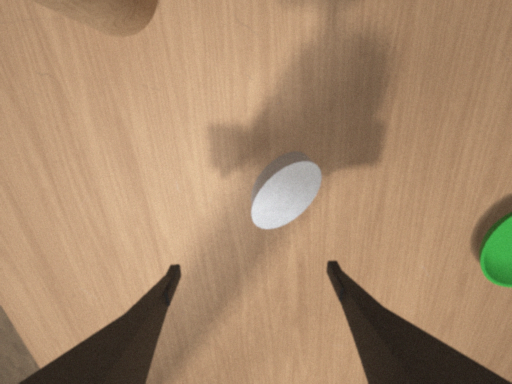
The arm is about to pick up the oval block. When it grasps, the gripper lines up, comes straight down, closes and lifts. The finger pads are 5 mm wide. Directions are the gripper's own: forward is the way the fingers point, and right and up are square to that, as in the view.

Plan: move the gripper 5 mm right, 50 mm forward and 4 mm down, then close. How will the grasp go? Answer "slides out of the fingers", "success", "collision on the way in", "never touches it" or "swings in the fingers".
never touches it
